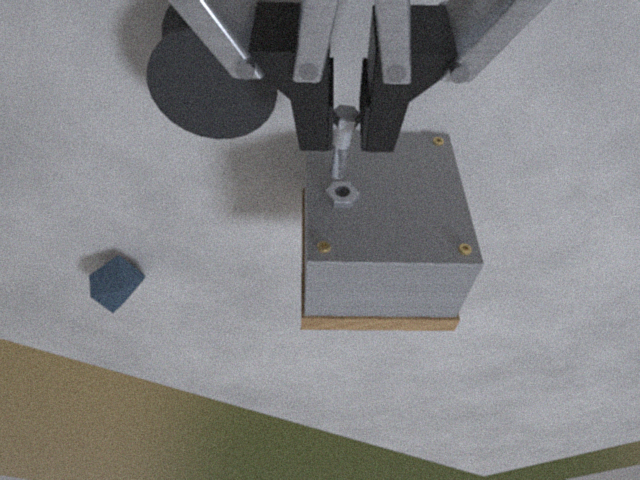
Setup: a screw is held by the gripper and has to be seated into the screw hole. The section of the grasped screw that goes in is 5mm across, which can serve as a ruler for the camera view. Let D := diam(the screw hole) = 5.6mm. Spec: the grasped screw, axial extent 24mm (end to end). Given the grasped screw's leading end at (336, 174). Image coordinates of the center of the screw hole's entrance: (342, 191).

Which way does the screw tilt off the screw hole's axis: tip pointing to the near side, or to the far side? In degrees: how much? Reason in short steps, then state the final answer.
If it were straight, the screw would be seen about 46° from end-on
It's seen about 49° from end-on
Its back end leans 49 - 46 = 3° to the far side, so its tip points to the near side
Final answer: near side, 3°
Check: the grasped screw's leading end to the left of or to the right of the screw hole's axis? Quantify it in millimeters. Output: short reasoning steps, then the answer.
Tip at (336, 174), screw hole at (342, 191)
Gap along the axis ≈ 13.4 mm
Pushed straight in, it lands at (333, 202)
Its miss has a component of 7.7 px left
Scale that way ≈ 2.83 px/mm
Offset = 7.7 / 2.83 = 2.7 mm
Final answer: left, 2.7 mm
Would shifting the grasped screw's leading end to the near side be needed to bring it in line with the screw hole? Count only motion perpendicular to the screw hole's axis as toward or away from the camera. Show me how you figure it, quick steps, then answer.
Tip at (336, 174), screw hole at (342, 191)
Gap along the axis ≈ 13.4 mm
Pushed straight in, it lands at (333, 202)
Its miss has a component of 11.6 px to the near side
Scale that way ≈ 2.05 px/mm
Offset = 11.6 / 2.05 = 5.7 mm
Final answer: no
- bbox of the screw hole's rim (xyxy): [334, 185, 350, 197]
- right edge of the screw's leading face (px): (343, 175)
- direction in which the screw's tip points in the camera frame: [-0.11, 0.65, 0.75]
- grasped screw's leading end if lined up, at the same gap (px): (345, 163)
